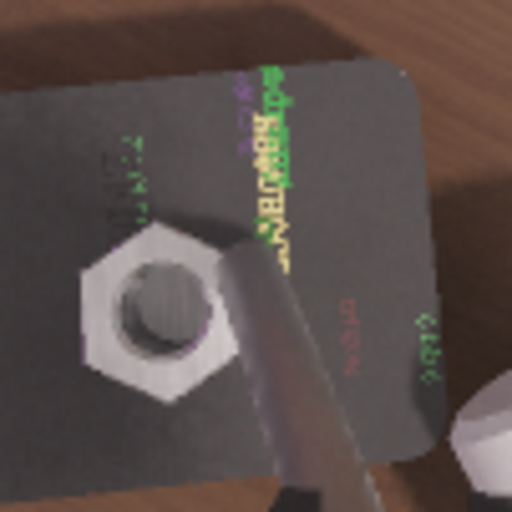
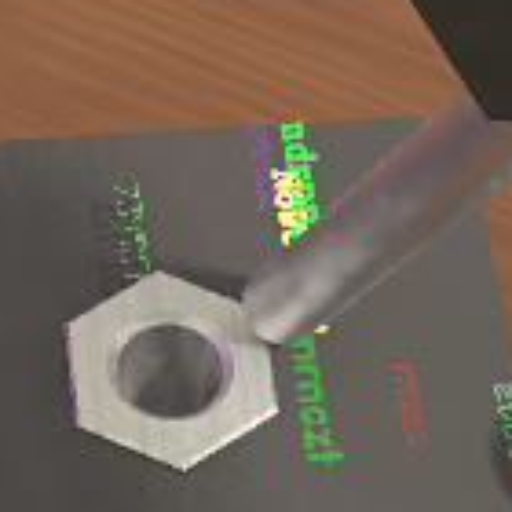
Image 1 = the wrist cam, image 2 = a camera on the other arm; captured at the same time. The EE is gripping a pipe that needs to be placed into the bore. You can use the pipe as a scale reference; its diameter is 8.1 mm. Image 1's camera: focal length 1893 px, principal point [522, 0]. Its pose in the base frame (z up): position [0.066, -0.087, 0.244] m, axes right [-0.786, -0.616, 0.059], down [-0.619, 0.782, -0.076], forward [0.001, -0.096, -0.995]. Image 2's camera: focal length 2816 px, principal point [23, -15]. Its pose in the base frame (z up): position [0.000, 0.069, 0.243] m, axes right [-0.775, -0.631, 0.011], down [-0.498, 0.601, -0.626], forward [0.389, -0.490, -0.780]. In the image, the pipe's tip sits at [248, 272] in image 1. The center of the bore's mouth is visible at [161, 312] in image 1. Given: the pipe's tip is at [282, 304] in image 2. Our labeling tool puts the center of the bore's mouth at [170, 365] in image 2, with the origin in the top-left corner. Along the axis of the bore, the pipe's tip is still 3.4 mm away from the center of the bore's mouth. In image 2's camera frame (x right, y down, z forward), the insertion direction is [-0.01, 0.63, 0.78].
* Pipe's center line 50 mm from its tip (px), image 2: [467, 152]
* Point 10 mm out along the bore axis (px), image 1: [150, 319]
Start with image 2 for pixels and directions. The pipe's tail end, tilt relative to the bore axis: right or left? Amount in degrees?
Right, 14 deg
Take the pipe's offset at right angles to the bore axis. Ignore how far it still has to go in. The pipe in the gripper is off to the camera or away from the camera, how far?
Away from the camera, 6.5 mm.
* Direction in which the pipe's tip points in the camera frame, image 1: [-0.27, -0.22, 0.94]
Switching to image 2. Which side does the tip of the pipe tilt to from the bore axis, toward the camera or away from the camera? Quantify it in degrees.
Away, 16 deg
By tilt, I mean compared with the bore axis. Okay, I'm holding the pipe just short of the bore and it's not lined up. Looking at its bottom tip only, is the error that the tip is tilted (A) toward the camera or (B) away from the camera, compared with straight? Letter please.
B
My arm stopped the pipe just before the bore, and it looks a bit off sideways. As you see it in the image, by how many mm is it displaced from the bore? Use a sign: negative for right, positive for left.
-10.1 mm
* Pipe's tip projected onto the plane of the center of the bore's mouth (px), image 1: [250, 270]
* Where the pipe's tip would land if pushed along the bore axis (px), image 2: [279, 323]
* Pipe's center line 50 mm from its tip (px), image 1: [315, 455]
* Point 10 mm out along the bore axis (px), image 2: [175, 310]
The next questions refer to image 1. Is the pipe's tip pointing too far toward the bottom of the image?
No
